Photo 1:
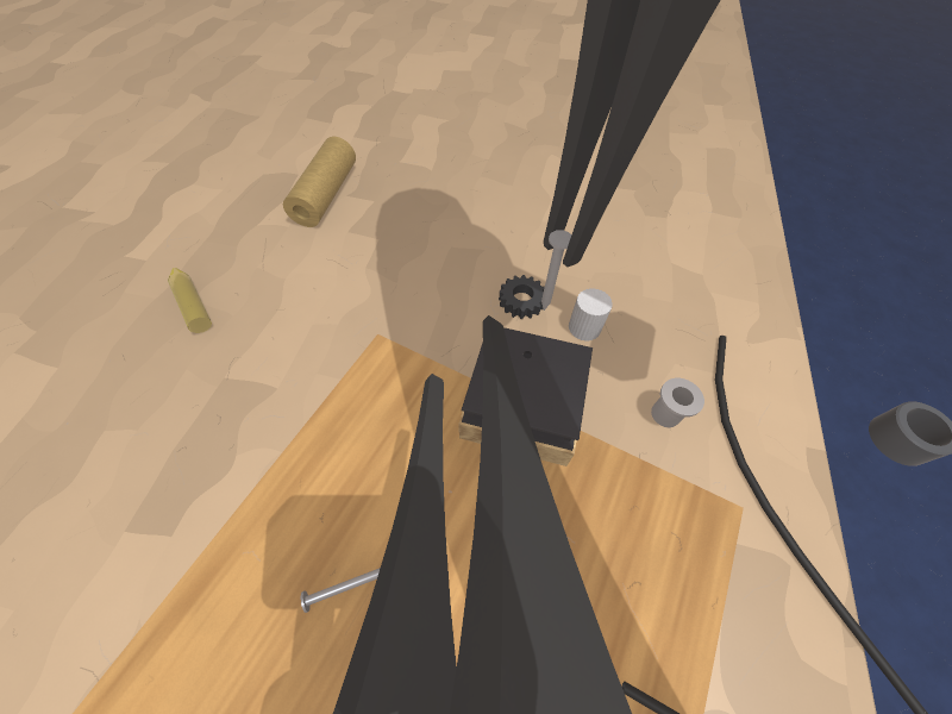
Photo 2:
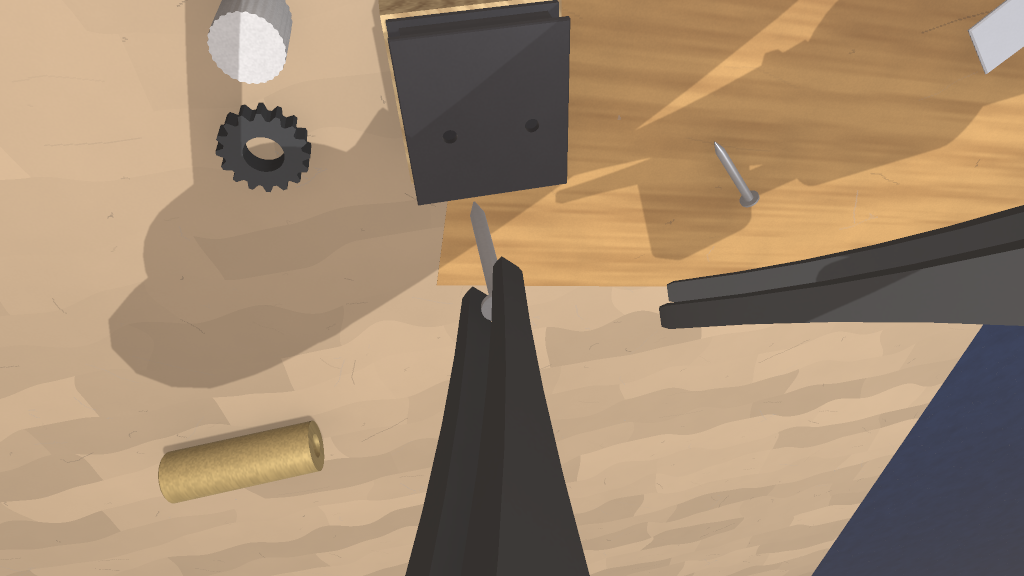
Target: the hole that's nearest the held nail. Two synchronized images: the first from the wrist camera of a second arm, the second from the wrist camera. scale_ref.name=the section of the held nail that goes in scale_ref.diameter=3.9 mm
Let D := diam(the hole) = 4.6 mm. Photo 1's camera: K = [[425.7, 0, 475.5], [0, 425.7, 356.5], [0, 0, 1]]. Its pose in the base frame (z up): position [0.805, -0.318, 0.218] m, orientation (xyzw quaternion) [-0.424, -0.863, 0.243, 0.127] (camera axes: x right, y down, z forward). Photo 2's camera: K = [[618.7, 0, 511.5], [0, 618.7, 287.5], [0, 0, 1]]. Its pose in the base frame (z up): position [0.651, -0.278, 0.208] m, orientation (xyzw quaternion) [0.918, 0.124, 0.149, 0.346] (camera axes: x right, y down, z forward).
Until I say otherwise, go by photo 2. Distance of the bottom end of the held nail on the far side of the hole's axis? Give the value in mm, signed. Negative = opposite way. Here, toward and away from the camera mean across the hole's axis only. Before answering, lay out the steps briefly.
Photo 2: tip at (474, 202), hole at (450, 136)
Photo 1: tip at (544, 310), hole at (527, 354)
Let g be the gap along the axis, d the offset away from photo 2's camera, and s the offset to the right in photo 2
s ≈ 2.3 mm
In photo 2 it looks 17.5 mm out along the axis: 0.49 g + 0.87 d - 0.01 s = 17.5
In photo 1 it looks 20.0 mm out along the axis: 0.54 g - 0.07 d - 0.84 s = 20.0
Solving: g = 40.3 mm, d = -2.5 mm
Answer: -2.5

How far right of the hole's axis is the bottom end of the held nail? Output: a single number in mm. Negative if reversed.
2.3

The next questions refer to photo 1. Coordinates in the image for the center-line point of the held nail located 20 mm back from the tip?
(551, 277)

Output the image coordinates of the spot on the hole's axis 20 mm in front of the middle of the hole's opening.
(532, 331)

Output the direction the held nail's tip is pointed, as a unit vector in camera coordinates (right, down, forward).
[-0.01, 0.53, 0.85]

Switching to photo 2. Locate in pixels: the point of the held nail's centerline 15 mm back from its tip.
(483, 237)

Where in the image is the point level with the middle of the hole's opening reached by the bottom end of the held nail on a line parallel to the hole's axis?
(455, 127)

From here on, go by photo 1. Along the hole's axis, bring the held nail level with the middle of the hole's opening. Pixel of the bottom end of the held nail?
(532, 359)
